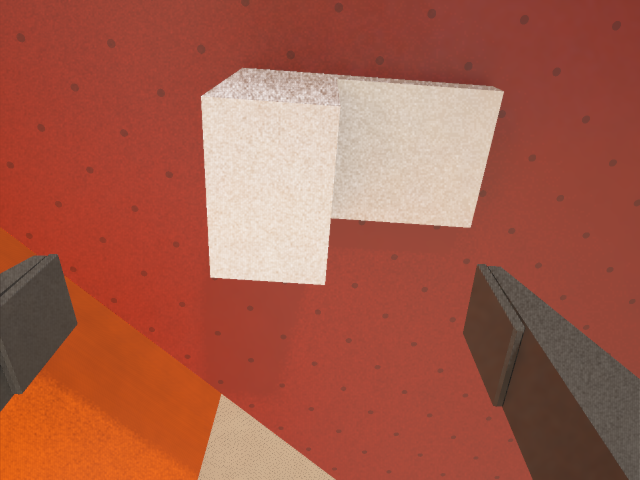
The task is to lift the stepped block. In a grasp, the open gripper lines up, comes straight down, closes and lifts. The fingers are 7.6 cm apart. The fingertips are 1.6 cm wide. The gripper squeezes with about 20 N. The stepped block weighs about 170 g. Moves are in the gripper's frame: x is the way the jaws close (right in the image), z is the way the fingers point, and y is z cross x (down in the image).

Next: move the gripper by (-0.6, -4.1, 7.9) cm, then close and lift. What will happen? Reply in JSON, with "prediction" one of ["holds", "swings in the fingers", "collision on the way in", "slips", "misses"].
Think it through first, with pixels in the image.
Open fingertips: (150, 34) and (398, 39)
Their height above the table: 4.0 cm
Way in: clear.
Between the pads: nothing. They close 0.6 cm to the side of it.
Answer: {"prediction": "misses"}
